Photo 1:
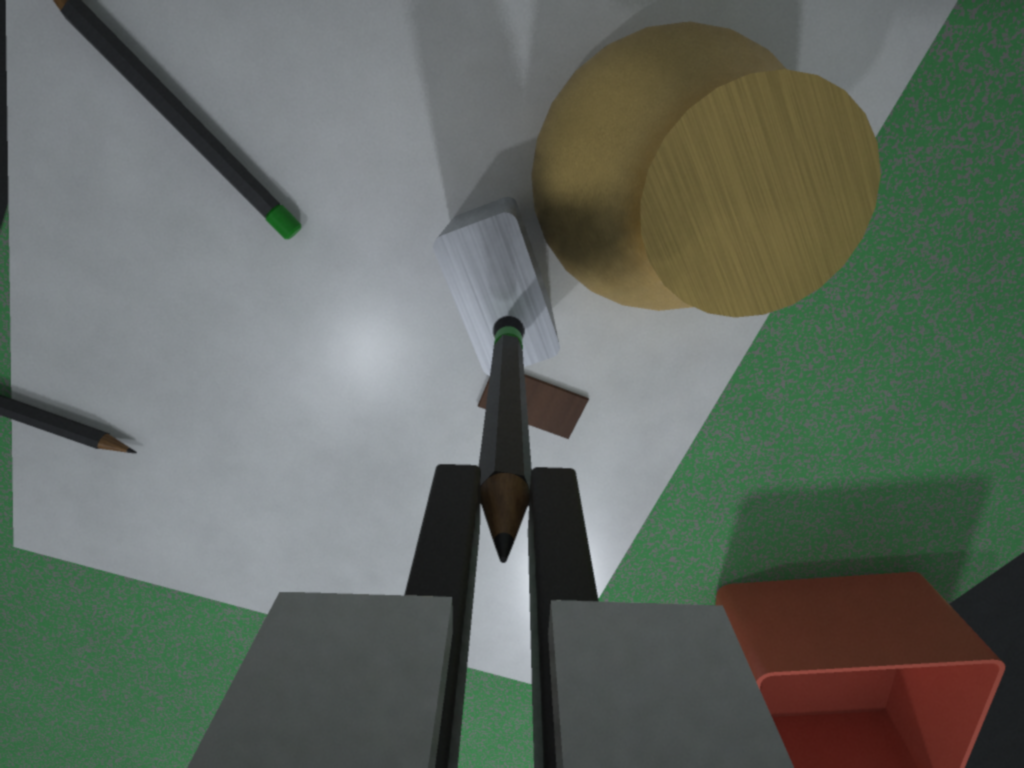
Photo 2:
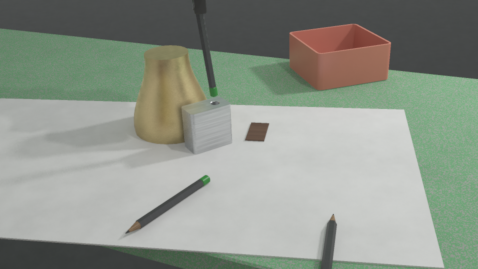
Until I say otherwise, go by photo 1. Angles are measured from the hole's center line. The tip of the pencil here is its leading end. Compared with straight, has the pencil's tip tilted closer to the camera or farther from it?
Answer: Farther from the camera.
